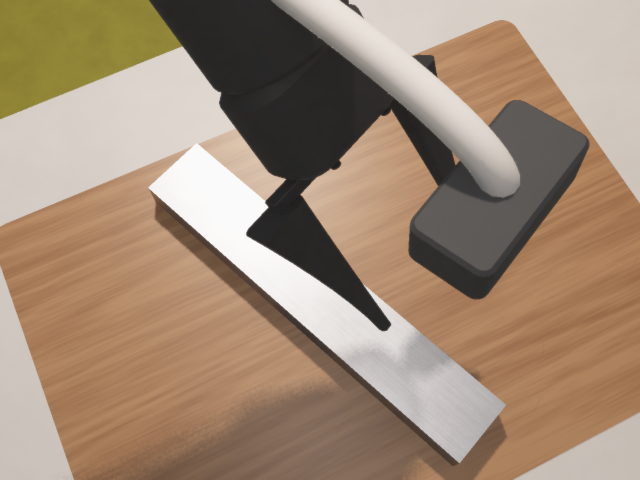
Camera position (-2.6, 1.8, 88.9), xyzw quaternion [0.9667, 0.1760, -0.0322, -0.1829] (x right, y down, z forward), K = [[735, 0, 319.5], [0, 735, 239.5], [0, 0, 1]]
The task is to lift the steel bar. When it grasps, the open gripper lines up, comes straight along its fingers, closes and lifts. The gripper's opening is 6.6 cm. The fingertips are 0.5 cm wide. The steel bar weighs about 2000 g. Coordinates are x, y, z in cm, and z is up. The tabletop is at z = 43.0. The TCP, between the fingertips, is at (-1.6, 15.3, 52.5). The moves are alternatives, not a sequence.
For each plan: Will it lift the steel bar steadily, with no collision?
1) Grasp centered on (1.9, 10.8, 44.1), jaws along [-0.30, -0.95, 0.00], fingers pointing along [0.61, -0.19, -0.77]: No.
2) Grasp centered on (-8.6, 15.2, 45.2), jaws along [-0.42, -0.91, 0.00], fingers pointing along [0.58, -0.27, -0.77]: No.
